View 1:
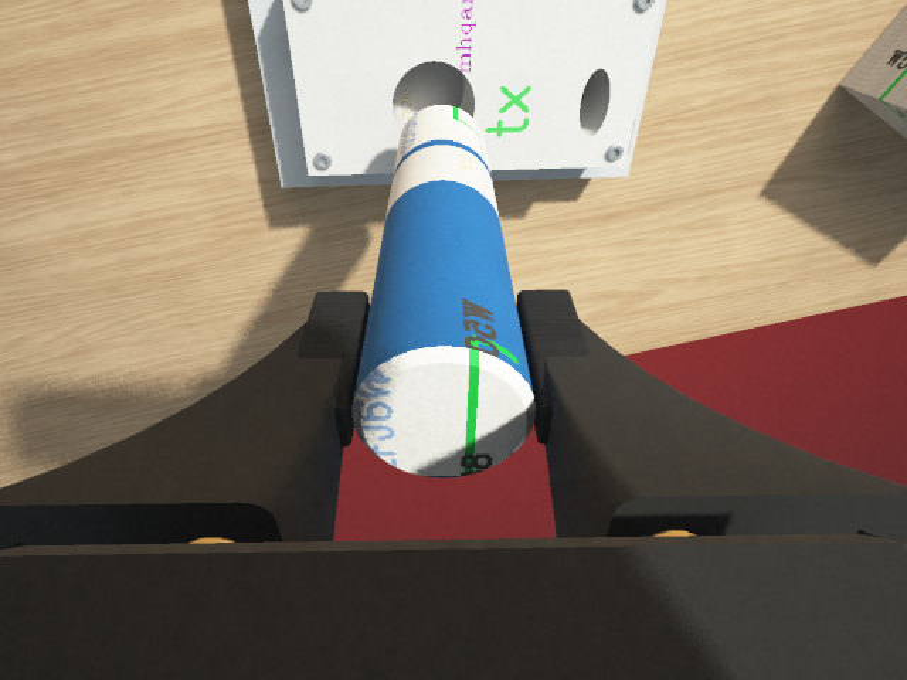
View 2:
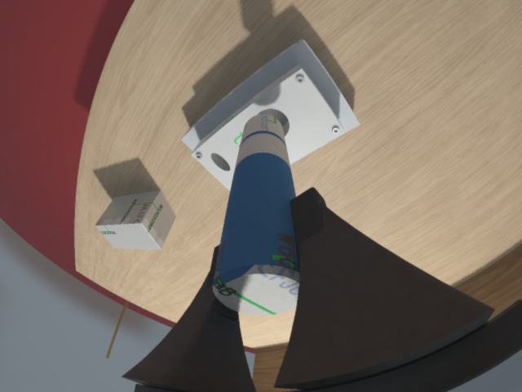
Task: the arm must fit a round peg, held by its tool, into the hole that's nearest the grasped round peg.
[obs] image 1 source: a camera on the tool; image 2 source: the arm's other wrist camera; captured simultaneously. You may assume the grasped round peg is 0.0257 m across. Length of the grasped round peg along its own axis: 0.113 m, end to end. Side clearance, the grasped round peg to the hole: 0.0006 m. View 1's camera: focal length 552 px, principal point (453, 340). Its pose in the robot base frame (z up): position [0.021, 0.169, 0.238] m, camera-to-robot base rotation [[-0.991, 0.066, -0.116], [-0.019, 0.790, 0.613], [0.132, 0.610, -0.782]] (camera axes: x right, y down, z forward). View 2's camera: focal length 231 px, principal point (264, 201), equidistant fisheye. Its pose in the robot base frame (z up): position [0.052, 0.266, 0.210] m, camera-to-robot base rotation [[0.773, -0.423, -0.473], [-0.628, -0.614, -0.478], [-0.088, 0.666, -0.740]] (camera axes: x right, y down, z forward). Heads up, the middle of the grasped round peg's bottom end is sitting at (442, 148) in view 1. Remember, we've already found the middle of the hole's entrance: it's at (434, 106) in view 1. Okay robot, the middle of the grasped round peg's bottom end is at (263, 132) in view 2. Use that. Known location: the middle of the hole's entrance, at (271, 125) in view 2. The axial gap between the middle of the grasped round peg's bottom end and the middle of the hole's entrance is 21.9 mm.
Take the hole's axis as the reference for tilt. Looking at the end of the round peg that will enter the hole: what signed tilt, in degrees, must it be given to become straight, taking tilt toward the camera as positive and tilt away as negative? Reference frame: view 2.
5°

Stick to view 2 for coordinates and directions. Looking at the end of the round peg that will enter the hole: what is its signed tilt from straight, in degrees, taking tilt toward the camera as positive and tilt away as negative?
-5°

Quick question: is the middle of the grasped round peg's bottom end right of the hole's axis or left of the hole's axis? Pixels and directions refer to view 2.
left

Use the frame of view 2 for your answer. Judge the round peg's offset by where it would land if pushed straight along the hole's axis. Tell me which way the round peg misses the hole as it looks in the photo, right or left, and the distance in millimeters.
Left, 4.6 millimeters

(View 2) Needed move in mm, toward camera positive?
-3.9 mm
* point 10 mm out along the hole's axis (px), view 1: (437, 115)
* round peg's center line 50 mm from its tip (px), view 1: (442, 222)
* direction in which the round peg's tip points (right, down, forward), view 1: [-0.02, -0.61, 0.79]
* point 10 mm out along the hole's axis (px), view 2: (270, 131)
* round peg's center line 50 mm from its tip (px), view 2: (262, 170)
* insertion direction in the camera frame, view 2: [0.09, -0.67, 0.74]
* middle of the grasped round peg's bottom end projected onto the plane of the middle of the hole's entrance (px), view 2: (266, 119)
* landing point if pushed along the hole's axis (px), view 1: (434, 125)
